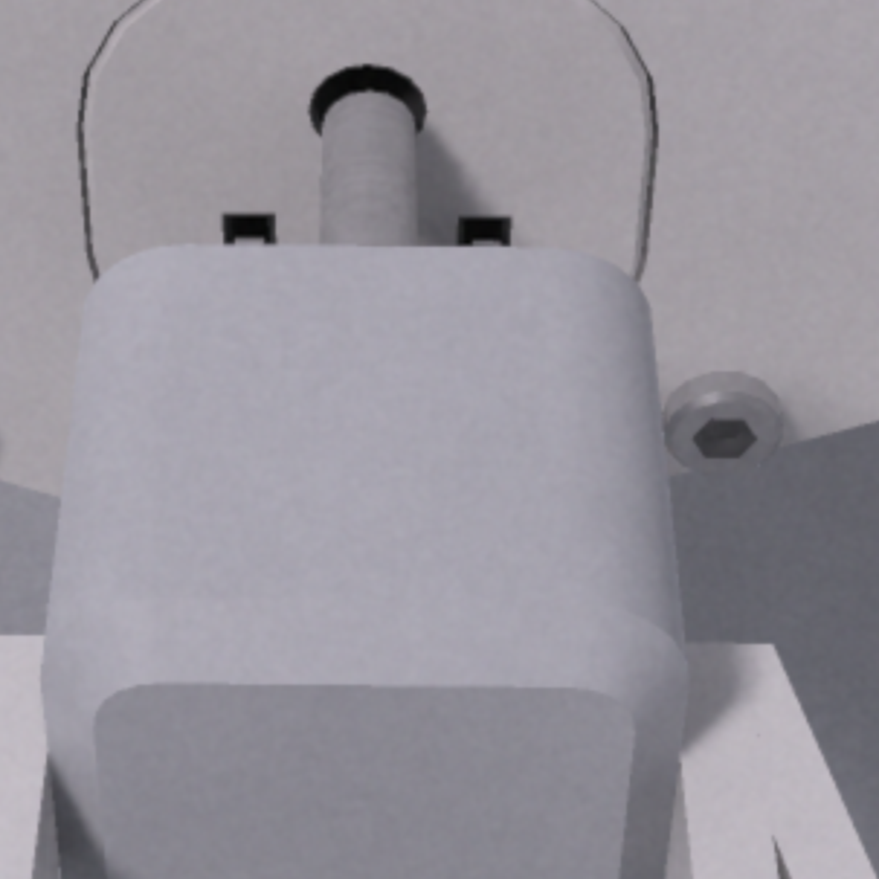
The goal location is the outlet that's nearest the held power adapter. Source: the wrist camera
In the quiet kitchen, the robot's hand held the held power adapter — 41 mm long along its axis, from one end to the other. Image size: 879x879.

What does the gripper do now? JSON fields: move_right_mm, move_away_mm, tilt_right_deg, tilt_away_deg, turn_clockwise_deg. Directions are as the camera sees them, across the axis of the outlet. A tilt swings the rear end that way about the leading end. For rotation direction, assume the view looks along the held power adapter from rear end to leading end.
{"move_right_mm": -0.1, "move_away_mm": 0.2, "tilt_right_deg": 0, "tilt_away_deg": 0, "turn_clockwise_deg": 0}
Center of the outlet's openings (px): (367, 196)
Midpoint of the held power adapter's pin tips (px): (368, 207)
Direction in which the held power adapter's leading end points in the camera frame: [0.01, -0.66, 0.75]
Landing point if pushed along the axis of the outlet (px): (368, 193)
